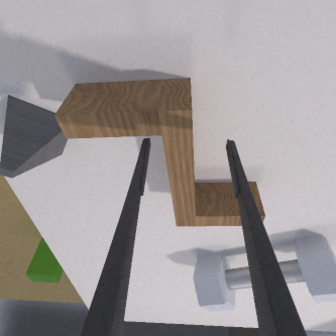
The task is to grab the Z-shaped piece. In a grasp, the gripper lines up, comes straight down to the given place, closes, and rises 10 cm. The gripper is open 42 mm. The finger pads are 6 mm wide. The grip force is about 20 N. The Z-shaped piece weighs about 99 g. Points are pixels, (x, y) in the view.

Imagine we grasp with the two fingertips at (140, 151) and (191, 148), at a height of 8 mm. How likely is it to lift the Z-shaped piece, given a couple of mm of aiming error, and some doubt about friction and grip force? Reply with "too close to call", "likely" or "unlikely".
too close to call
